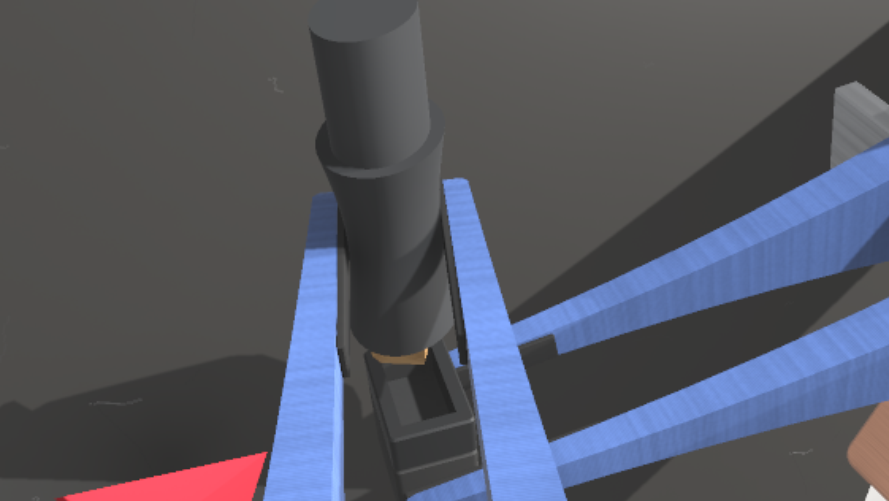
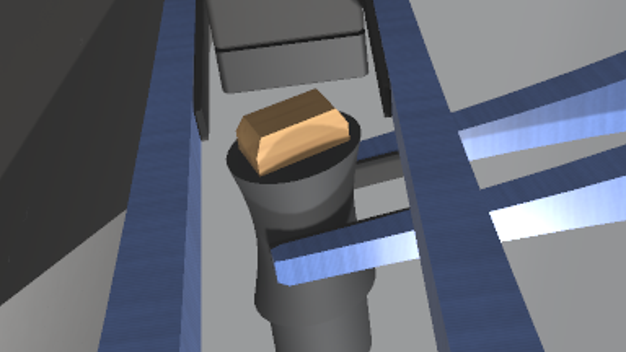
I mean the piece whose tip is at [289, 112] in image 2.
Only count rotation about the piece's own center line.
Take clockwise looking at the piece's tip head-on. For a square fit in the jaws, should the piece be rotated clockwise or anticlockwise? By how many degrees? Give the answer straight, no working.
12.7 degrees clockwise

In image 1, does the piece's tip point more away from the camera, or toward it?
away
